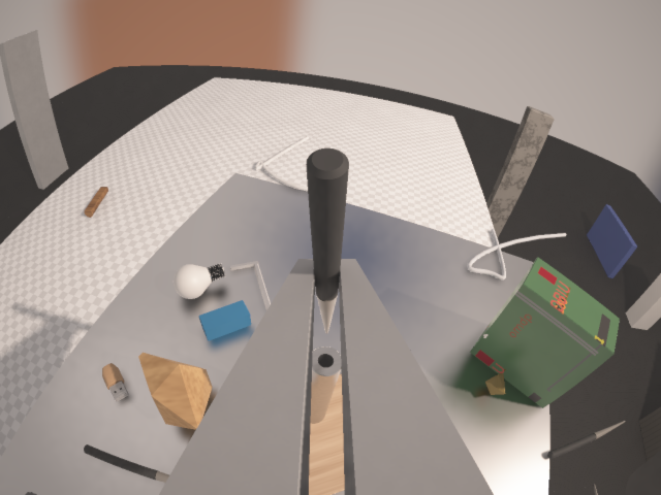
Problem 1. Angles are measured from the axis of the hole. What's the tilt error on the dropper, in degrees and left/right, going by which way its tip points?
2.4° right
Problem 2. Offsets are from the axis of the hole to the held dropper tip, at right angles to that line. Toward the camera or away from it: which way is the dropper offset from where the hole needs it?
Away
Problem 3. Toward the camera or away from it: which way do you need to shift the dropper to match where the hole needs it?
Toward
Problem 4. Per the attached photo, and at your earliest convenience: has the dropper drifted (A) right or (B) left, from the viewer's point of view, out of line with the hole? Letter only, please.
B
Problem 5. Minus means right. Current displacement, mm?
2 mm
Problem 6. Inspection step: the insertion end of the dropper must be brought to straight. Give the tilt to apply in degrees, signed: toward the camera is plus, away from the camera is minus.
19.2°
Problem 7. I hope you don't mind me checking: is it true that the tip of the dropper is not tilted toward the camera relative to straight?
Yes
